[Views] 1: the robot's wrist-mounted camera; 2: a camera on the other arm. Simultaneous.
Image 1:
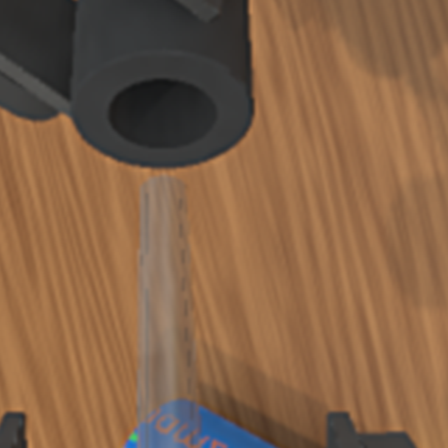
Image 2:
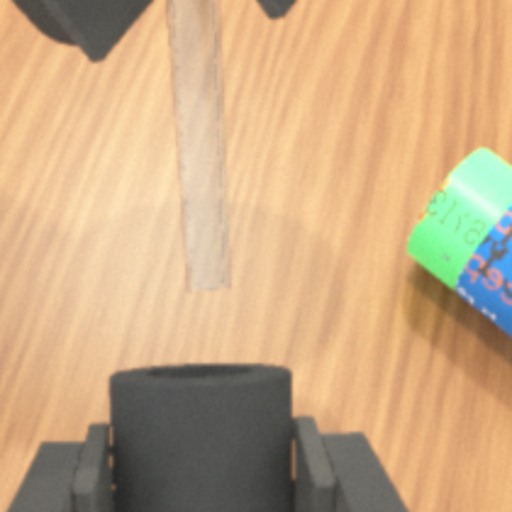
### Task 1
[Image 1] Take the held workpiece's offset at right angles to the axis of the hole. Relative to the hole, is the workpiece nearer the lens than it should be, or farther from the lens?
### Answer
Farther
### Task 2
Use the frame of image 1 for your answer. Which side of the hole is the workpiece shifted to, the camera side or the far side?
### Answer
The far side, 1.9 mm.
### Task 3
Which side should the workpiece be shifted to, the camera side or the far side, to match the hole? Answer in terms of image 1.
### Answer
The camera side, 1.9 mm.
